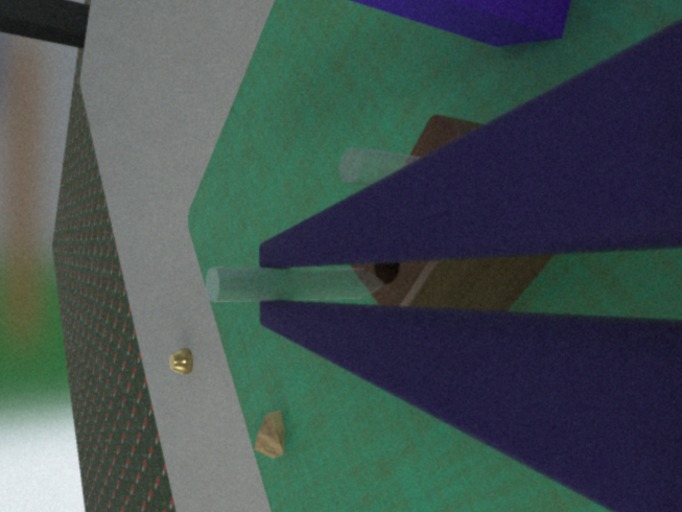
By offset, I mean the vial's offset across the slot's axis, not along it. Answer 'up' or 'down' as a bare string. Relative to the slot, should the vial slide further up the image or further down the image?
up

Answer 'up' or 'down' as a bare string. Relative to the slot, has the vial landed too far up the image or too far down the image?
down

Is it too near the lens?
Yes
